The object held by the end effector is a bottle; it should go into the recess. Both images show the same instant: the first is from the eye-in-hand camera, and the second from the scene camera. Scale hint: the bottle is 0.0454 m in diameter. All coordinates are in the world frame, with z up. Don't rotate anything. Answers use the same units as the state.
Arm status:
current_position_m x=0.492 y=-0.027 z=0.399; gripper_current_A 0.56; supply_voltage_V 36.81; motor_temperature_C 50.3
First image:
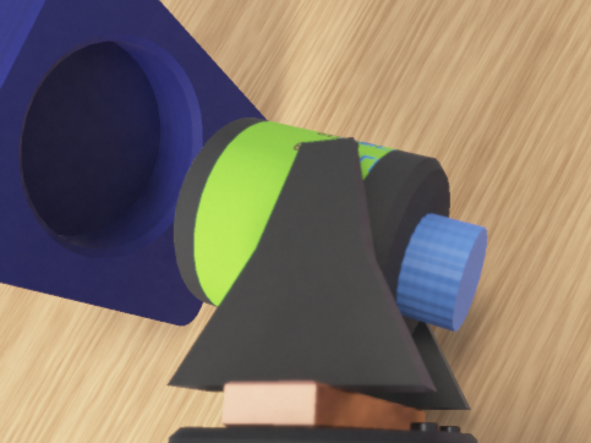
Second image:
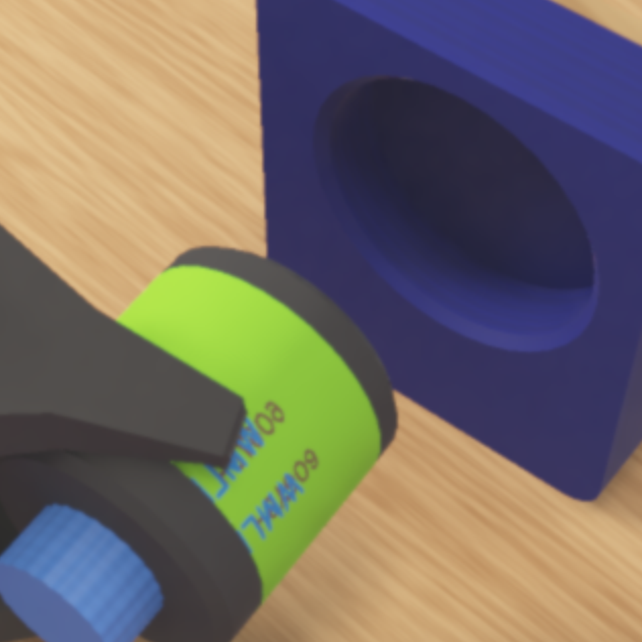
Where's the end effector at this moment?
x=0.492 y=-0.027 z=0.399
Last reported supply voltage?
36.81 V
